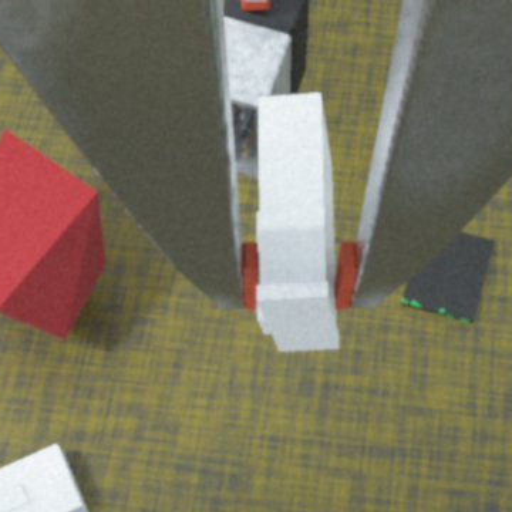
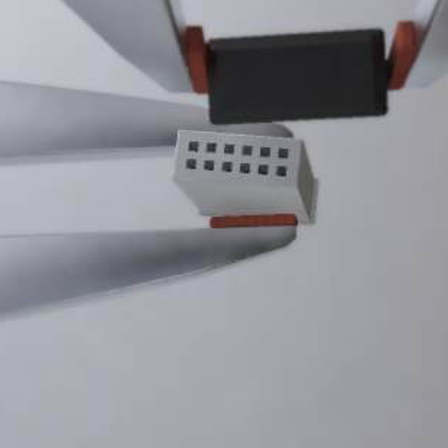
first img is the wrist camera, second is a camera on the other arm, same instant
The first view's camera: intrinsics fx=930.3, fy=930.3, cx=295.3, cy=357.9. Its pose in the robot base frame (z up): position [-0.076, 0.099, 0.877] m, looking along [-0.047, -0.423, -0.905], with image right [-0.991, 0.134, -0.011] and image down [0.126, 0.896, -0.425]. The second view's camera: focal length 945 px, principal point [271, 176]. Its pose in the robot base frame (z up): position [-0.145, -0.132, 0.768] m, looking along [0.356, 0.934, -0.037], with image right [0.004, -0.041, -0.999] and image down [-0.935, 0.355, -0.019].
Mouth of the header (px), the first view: [231, 137]
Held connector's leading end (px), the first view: [297, 133]
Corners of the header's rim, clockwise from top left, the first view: [200, 93], [256, 109], [258, 176], [209, 162]
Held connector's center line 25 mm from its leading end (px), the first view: [300, 293]
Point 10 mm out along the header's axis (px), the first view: [211, 191]
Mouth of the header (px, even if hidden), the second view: [307, 81]
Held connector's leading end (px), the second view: [237, 158]
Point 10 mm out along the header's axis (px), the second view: [310, 83]
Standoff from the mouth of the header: 2.8 mm
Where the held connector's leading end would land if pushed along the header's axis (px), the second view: [234, 159]
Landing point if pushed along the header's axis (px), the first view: [303, 117]
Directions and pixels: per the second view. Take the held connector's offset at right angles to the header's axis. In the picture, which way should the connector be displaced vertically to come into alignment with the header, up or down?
Up
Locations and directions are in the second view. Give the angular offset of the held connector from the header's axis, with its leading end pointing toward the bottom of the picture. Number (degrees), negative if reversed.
-18
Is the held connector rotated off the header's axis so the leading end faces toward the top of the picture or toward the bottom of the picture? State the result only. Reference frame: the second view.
Up
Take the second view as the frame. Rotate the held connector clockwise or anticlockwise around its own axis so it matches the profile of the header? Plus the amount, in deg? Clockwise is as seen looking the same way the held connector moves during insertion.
Clockwise, 7 degrees
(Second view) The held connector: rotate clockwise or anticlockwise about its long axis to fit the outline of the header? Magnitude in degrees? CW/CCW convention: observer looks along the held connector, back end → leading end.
Clockwise, 7 degrees
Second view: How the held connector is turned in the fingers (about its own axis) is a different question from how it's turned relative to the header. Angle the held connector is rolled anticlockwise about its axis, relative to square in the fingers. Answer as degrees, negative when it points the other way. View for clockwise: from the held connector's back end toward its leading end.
7
